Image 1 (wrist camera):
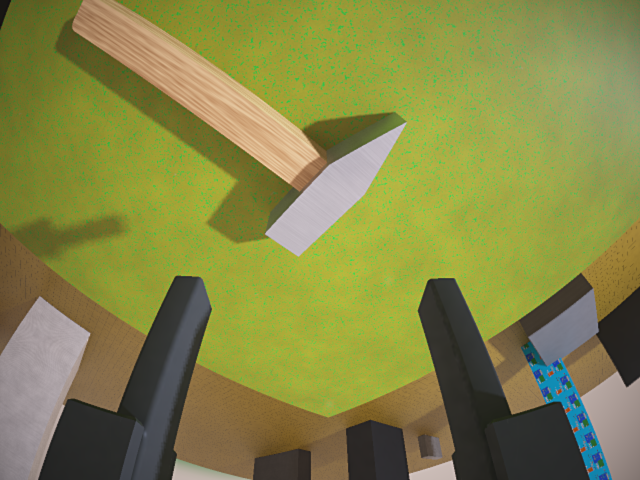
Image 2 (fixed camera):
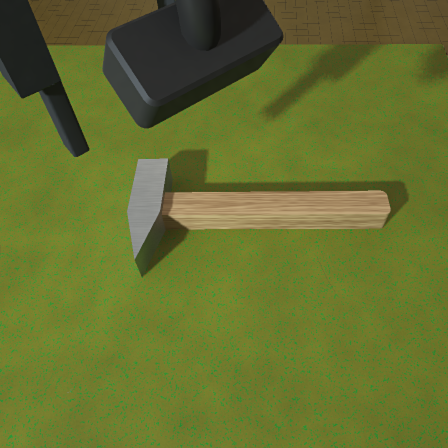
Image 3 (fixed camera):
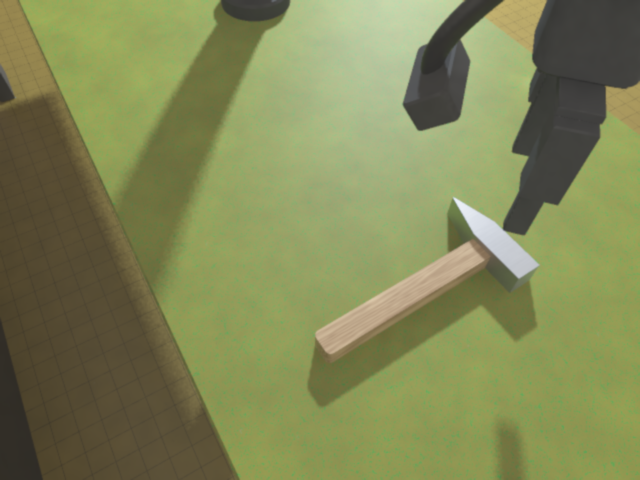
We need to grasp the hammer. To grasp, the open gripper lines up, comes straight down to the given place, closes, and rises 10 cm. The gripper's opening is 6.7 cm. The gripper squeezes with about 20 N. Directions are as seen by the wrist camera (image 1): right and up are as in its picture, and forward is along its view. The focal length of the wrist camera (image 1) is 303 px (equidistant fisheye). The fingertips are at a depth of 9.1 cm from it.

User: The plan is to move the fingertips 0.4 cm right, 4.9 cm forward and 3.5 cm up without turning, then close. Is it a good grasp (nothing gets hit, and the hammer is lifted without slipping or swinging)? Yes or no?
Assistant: No

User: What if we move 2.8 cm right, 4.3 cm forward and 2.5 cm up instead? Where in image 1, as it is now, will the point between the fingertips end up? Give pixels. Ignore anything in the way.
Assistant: [380, 221]

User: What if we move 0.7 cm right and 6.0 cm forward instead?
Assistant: [329, 273]

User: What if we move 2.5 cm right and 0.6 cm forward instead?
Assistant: [391, 290]

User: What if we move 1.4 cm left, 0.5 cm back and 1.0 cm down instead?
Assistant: [268, 330]

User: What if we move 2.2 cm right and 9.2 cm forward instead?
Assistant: [353, 267]

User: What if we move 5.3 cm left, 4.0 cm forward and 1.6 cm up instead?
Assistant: [199, 242]

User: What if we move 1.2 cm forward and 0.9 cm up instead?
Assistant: [315, 263]

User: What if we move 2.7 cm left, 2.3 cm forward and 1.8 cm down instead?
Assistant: [246, 327]
